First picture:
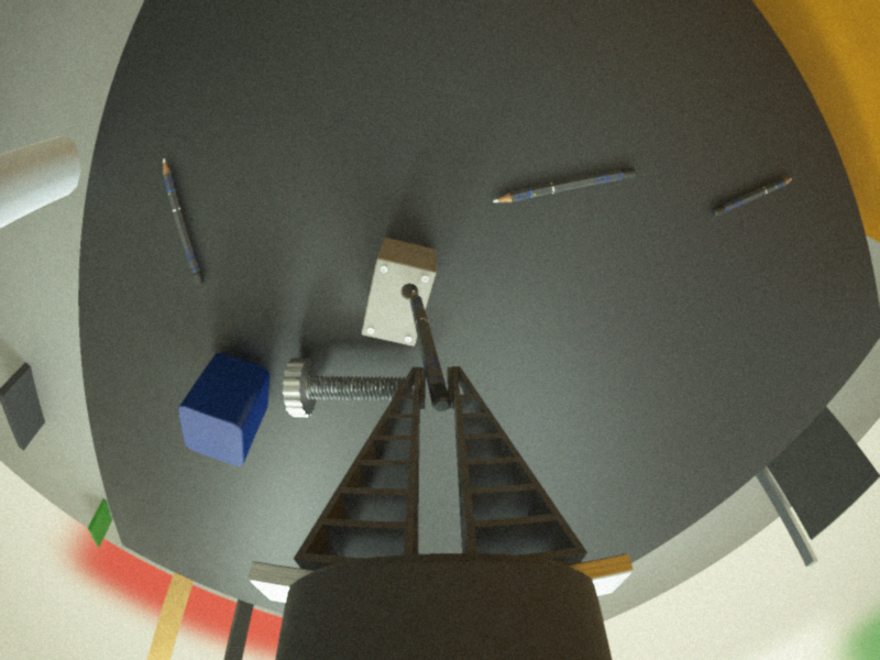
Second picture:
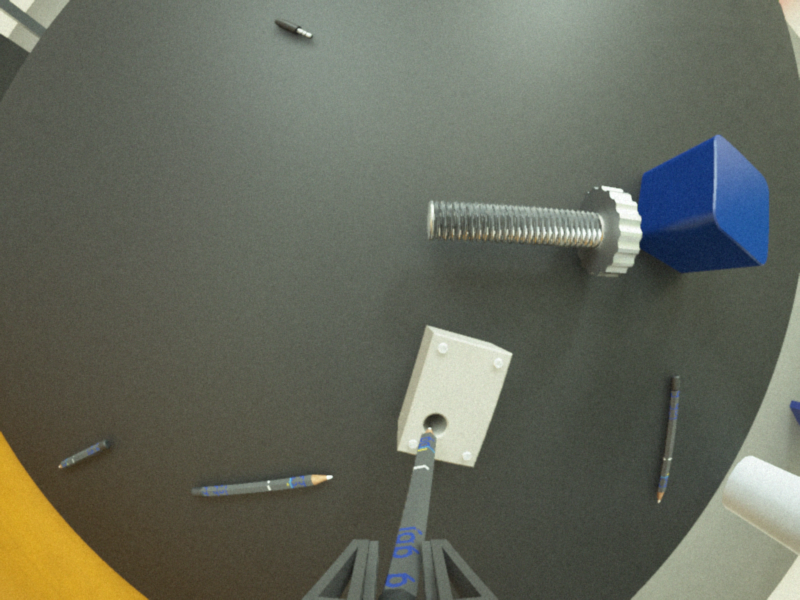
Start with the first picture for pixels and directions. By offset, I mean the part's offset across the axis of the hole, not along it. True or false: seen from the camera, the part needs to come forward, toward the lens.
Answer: False
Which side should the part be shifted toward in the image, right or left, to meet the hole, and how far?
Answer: Left, 2 mm
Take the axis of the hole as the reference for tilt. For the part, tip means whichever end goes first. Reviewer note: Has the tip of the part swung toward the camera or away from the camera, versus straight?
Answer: The tip has swung 2° away from the camera.
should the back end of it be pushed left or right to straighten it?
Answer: left
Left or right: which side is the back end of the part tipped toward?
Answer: Right
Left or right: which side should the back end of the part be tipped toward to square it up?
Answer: Left
